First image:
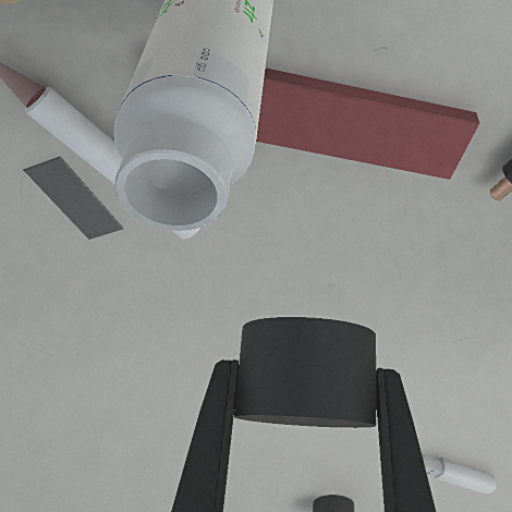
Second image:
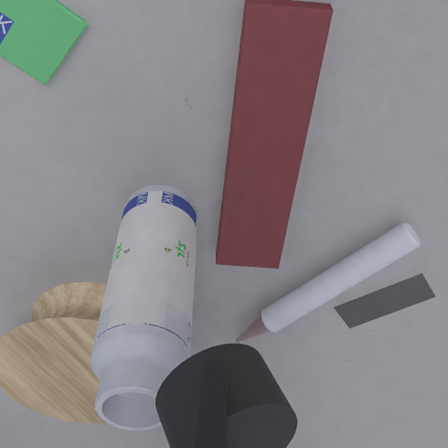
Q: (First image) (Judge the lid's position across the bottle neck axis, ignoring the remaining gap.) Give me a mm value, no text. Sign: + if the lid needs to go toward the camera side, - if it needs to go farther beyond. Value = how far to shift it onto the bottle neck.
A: 23

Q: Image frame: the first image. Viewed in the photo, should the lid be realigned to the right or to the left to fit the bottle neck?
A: Left

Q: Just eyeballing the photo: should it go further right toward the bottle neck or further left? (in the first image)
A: It should go further left.

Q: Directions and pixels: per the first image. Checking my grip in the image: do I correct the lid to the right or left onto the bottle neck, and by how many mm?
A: Left, 31 mm

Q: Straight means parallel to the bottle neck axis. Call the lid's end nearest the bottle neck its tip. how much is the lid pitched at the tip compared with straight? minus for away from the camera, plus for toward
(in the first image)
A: +23.2°
